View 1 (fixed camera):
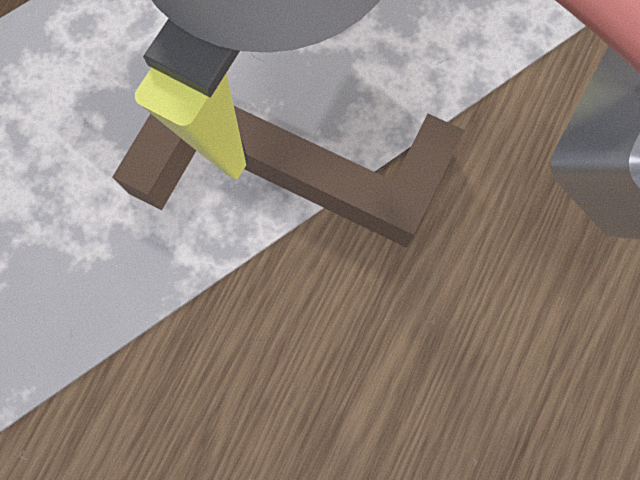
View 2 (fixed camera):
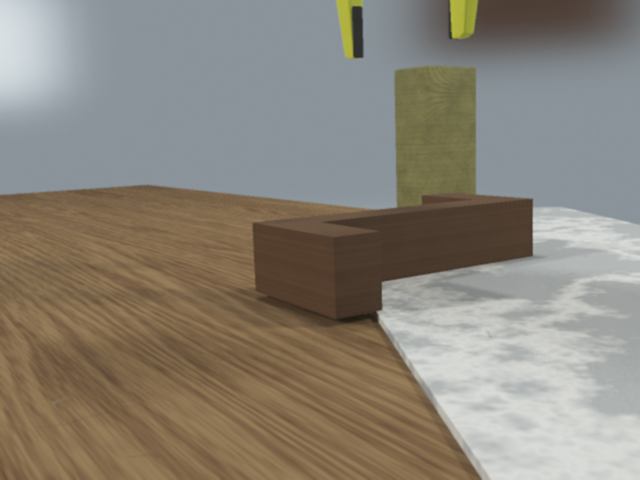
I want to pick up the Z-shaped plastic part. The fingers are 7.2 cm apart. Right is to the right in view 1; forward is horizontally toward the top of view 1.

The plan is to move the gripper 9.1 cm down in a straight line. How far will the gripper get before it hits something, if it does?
All the way
